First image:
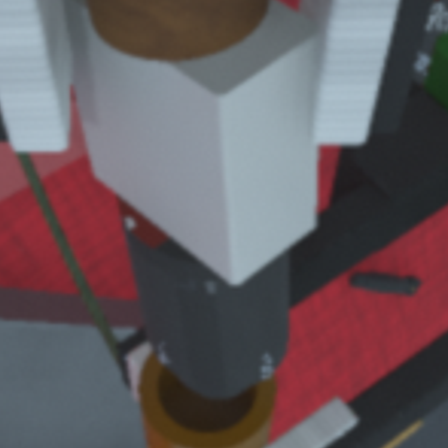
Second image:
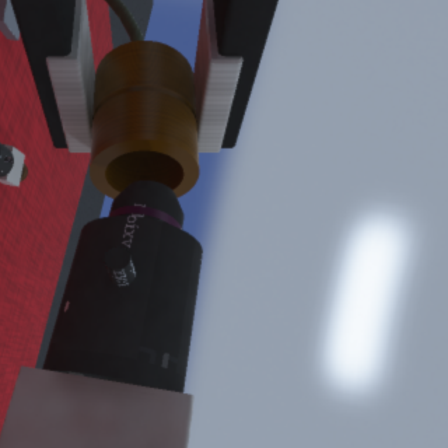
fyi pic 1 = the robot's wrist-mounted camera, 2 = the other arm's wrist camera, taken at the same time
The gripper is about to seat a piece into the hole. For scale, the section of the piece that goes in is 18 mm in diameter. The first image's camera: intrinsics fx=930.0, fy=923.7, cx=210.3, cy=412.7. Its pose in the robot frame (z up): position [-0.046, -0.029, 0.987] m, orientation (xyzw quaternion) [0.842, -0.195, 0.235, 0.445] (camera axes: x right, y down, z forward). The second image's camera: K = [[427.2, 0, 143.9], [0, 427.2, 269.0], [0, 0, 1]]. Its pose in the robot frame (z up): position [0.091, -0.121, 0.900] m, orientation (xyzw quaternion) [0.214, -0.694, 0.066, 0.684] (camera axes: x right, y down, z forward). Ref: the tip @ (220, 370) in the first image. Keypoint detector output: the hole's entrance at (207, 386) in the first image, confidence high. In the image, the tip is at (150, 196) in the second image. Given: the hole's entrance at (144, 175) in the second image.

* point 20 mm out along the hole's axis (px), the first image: (207, 342)
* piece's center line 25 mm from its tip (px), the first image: (211, 289)
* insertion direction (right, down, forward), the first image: [0.00, 0.38, 0.92]
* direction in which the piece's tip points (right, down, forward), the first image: [0.07, 0.53, 0.85]
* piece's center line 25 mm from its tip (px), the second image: (131, 288)
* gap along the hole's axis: 0.8 cm
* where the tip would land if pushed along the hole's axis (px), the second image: (150, 171)
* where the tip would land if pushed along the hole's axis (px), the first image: (220, 386)
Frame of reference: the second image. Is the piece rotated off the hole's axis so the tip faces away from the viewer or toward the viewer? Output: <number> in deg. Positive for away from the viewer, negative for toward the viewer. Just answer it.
2
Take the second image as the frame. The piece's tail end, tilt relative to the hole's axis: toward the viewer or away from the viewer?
toward
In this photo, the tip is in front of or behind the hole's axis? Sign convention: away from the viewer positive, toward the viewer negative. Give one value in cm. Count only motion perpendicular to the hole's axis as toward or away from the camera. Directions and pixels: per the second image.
-0.2
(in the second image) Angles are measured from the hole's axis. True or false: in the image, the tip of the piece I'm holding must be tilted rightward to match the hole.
False
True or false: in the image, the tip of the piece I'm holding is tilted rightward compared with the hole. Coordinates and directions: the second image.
True
